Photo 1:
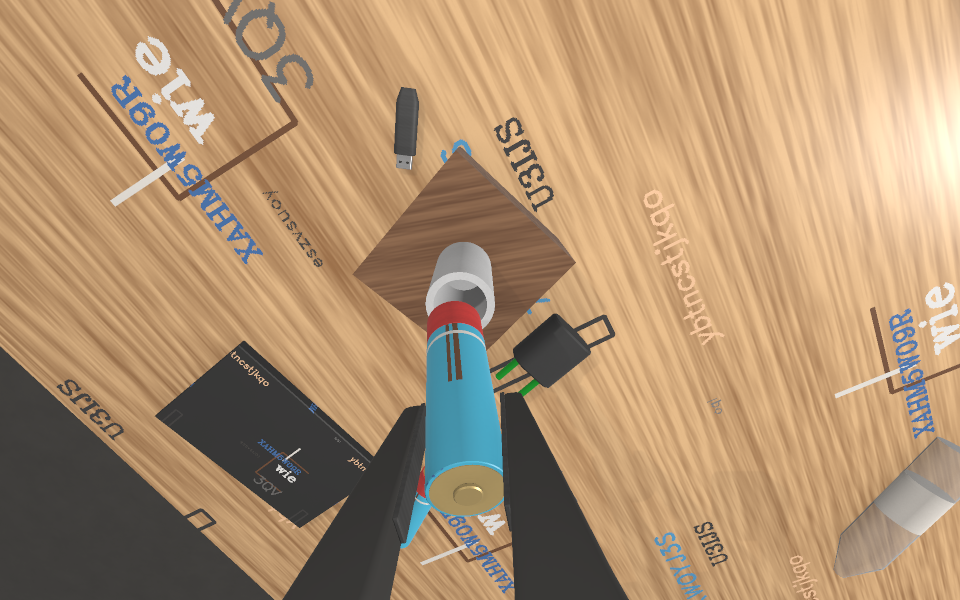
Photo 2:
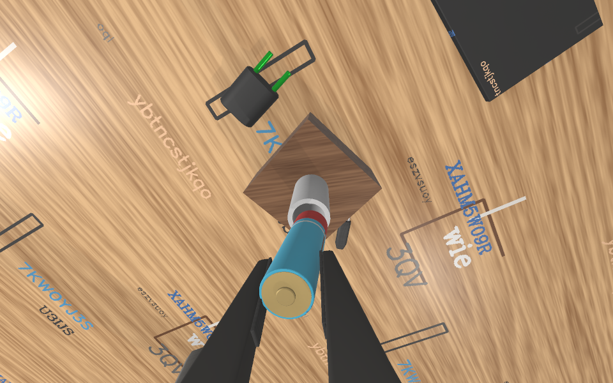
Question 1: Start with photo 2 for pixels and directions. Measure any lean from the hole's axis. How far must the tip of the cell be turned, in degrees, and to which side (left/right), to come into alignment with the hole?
6 degrees, left
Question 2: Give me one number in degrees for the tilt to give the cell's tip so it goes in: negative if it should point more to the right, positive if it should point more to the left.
+6°
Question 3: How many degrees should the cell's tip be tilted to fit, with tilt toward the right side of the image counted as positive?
-6°
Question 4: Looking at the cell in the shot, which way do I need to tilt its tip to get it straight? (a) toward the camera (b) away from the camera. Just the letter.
a
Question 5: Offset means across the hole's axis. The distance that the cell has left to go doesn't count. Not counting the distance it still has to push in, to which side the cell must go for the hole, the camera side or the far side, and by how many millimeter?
To the far side, 2 mm.
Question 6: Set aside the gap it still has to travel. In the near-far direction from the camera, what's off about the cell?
It's too near the camera.
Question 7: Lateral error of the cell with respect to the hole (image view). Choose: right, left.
Right
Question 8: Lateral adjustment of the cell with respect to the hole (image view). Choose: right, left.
Left
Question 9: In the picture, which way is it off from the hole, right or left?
right
